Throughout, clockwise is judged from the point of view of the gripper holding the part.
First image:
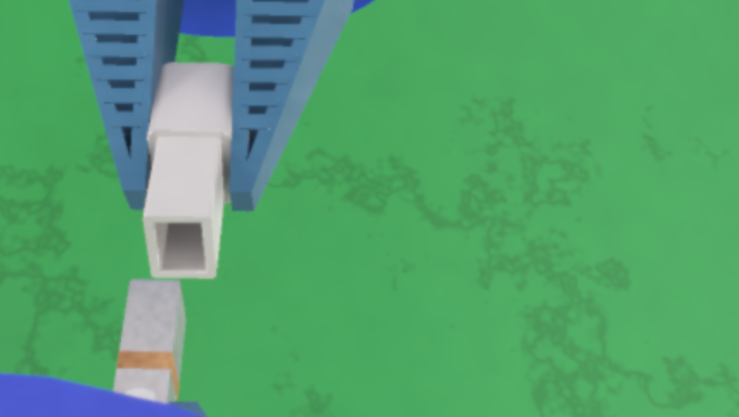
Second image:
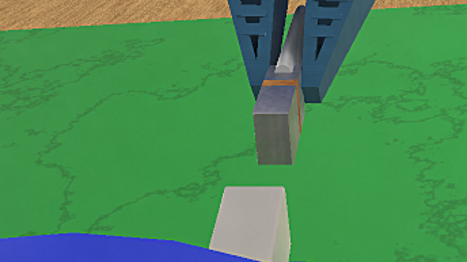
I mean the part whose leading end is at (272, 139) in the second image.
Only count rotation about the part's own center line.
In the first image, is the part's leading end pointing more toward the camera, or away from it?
away

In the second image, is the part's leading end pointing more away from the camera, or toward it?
toward
